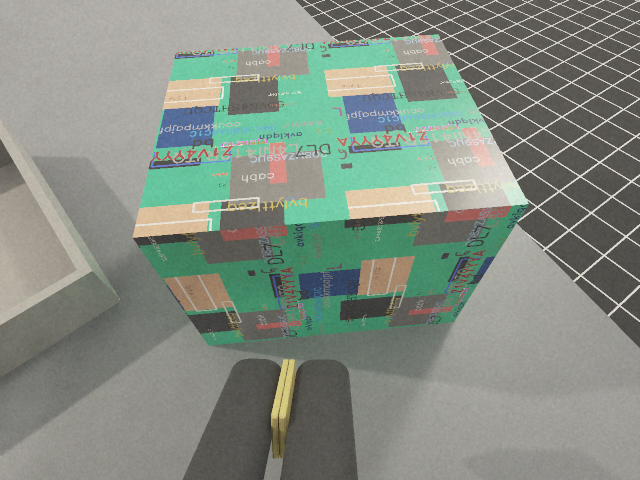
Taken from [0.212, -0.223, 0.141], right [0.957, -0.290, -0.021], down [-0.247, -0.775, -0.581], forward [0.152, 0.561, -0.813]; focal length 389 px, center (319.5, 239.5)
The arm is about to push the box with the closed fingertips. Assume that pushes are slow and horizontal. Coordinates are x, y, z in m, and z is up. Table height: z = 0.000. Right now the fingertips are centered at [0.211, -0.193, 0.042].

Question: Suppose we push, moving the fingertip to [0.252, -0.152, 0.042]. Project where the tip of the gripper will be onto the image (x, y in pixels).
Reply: [381, 216]

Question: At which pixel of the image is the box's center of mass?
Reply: [321, 193]

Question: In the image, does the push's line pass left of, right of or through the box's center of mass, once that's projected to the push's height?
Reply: Right of it

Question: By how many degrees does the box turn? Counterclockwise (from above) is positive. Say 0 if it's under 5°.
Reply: 13

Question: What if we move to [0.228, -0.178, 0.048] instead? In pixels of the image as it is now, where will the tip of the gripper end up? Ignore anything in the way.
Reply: [338, 297]

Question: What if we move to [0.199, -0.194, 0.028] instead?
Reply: [253, 409]

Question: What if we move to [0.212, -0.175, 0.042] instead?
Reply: [277, 313]

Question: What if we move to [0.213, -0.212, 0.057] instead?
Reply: [318, 452]
